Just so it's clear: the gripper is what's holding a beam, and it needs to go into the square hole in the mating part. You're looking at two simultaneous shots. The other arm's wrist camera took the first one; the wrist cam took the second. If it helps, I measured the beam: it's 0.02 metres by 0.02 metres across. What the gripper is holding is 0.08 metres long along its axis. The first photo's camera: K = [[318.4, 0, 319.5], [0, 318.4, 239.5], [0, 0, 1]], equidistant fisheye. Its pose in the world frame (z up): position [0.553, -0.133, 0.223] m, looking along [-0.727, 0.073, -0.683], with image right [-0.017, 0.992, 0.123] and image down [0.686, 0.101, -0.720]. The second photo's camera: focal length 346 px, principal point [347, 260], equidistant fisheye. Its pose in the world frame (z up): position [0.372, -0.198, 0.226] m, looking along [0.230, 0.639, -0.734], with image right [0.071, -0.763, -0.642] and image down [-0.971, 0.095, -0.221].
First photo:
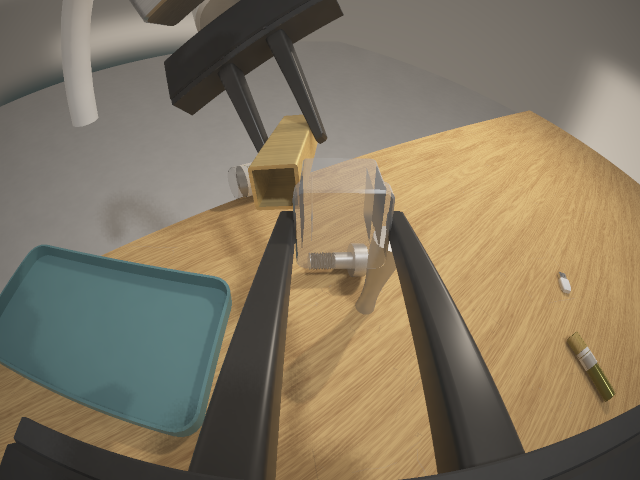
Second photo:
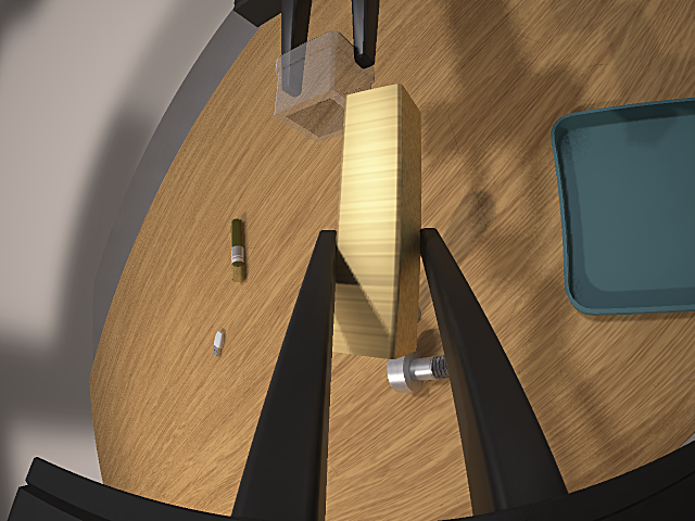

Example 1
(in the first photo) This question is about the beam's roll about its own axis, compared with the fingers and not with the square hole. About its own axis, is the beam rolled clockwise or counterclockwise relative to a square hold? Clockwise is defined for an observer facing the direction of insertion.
counterclockwise

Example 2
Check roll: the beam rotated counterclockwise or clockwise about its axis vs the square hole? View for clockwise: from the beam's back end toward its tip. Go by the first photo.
clockwise

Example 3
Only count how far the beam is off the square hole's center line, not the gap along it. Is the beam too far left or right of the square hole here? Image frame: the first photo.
left

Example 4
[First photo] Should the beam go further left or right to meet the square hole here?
right
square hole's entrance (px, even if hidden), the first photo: [338, 191]
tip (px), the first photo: [275, 188]
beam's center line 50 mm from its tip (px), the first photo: [293, 145]
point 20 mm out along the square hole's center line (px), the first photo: [336, 170]
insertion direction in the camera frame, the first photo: [0.00, 0.60, -0.80]
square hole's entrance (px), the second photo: [324, 119]
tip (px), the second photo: [384, 104]
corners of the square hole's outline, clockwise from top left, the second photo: [285, 116], [330, 97], [362, 123], [318, 137]
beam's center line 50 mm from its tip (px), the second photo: [379, 251]
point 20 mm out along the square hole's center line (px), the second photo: [323, 167]
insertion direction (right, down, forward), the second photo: [0.00, -0.99, 0.14]
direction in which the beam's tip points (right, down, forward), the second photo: [0.05, -0.99, 0.10]
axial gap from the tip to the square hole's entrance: 2.4 mm
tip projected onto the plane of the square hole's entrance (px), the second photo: [383, 98]
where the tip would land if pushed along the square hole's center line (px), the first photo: [274, 190]
